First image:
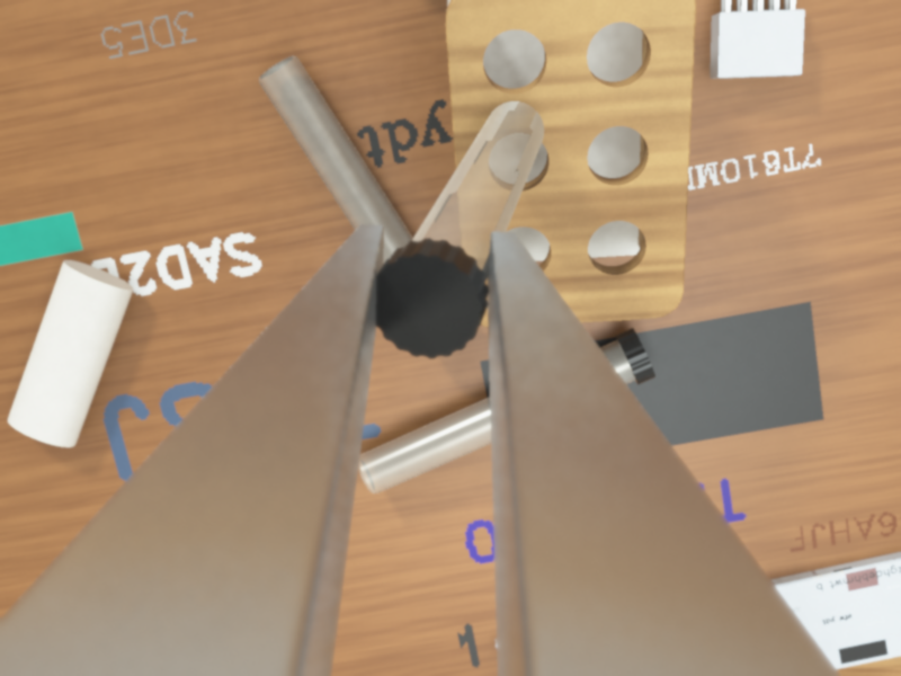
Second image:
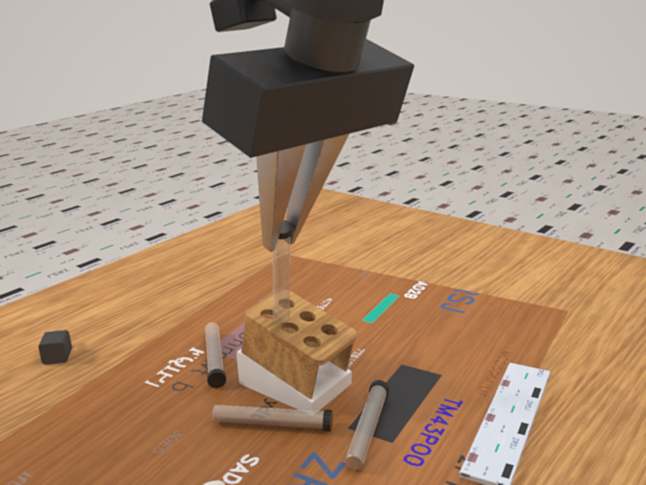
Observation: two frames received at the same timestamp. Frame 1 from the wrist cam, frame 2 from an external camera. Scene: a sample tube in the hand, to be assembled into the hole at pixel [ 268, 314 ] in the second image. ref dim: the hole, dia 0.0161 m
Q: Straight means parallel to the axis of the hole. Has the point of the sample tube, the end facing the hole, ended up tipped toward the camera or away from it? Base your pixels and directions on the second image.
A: Away from it
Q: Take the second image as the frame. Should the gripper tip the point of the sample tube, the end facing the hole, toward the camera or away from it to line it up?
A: Toward the camera
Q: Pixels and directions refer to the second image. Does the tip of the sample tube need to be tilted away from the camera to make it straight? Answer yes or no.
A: no
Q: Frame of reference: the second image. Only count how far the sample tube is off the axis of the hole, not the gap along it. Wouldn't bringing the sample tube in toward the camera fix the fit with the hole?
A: No
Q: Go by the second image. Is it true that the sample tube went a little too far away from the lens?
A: No
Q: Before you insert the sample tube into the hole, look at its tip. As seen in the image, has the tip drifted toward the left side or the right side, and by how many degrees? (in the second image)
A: The right side, 7 degrees
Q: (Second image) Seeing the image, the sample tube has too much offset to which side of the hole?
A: The right
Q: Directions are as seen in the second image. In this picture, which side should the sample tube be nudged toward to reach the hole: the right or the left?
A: It should be nudged toward the left.
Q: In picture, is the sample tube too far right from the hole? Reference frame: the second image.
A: Yes
